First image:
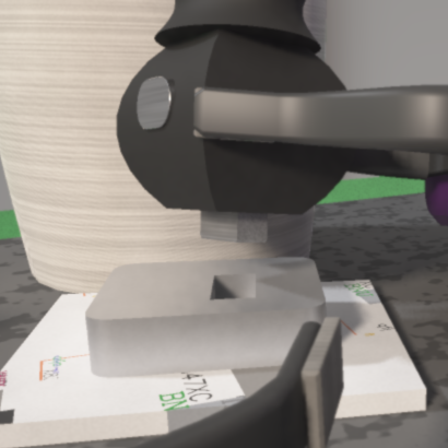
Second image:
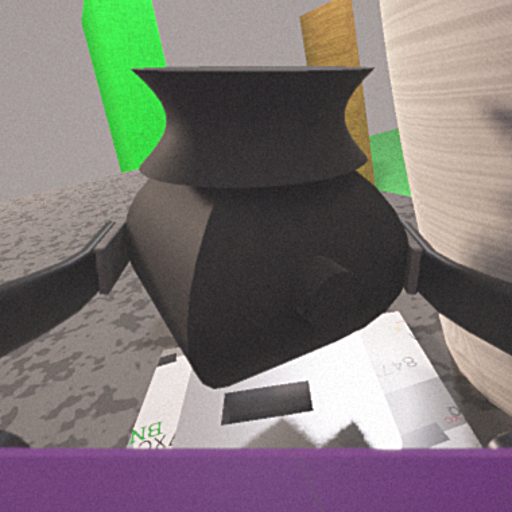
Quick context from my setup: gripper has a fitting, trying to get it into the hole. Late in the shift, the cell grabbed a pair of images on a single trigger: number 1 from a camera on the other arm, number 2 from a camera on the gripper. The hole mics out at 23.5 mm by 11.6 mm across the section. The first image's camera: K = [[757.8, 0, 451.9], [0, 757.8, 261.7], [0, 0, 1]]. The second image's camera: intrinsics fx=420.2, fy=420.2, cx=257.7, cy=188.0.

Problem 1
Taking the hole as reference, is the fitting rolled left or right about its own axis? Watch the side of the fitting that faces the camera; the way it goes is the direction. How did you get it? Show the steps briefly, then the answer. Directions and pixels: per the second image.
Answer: Across its tip, its midline runs from (223, 373) to (290, 347)
Matched to the hole, that would run from (219, 359) to (297, 359)
So it's rolled about 30° right
=> right
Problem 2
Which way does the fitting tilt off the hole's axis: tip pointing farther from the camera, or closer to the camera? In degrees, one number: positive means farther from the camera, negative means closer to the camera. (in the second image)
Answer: 6
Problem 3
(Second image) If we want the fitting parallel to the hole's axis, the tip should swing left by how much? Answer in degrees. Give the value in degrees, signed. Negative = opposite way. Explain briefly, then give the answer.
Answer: Tip at (258, 359)
50 mm back along its center line: (258, 168)
If it were straight, that would be at (217, 168)
The difference has a component of 38.8 px right
At about 4.5 px/mm, that's 38.8 / 4.5 = 8.6 mm
Its rear end leans asin(8.6 / 50) = 10° that way, so its tip points left
=> -10
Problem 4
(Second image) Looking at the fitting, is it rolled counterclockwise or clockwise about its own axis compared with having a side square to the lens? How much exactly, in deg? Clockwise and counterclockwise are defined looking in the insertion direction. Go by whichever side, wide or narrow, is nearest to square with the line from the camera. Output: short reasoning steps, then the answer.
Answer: Across its tip, its midline runs from (223, 373) to (290, 347)
Square to the camera, that would run from (219, 359) to (297, 359)
So it's rolled about 30° counterclockwise
=> counterclockwise, 30 degrees
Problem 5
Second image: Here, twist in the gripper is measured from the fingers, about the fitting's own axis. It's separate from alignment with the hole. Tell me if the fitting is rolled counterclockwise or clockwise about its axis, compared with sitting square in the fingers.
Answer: counterclockwise
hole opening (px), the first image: (234, 285)
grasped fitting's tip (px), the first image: (232, 240)
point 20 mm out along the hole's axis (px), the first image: (230, 214)
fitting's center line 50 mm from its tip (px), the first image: (237, 53)
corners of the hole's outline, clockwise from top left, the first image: (214, 275), (255, 273), (255, 297), (209, 299)
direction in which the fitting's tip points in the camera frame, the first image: [-0.05, 1.00, 0.06]
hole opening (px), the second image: (266, 401)
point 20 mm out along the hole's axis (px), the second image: (252, 334)
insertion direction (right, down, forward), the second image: [0.18, 0.96, 0.22]
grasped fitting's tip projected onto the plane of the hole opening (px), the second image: (267, 402)
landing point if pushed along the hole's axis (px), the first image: (235, 285)
